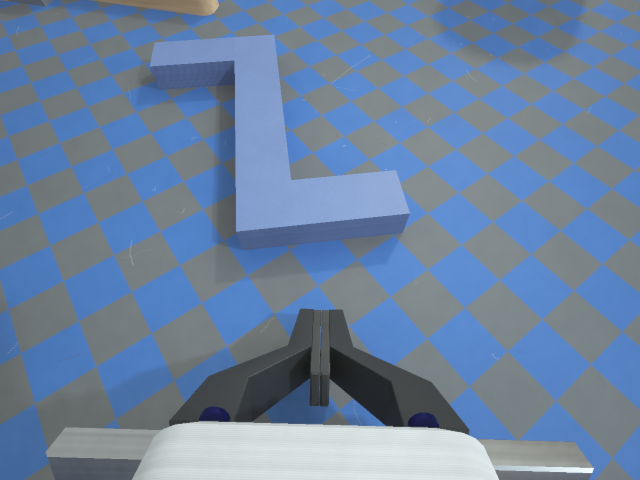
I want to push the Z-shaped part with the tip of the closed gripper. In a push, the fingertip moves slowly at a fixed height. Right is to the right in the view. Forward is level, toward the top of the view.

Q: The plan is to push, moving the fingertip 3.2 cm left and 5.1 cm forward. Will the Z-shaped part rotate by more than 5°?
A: Yes
